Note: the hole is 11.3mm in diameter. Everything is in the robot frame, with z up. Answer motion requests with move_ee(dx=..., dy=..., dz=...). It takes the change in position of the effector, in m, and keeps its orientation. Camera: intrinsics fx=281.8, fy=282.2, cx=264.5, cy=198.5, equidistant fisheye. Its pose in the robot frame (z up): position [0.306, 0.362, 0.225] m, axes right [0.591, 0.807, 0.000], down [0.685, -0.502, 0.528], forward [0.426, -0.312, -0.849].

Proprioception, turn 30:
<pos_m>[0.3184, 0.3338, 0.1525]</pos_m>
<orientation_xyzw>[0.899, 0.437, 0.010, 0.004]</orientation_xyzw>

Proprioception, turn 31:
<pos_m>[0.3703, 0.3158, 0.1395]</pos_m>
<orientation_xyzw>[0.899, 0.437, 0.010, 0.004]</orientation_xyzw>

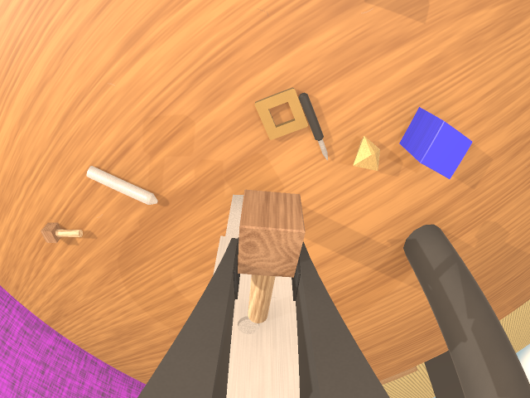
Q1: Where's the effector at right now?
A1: [0.3703, 0.3158, 0.1395]

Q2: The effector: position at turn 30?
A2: [0.3184, 0.3338, 0.1525]

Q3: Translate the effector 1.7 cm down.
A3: move_ee(dx=0.0000, dy=0.0000, dz=-0.0170)

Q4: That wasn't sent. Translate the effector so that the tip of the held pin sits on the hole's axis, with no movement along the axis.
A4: move_ee(dx=-0.0028, dy=-0.0035, dz=0.0063)
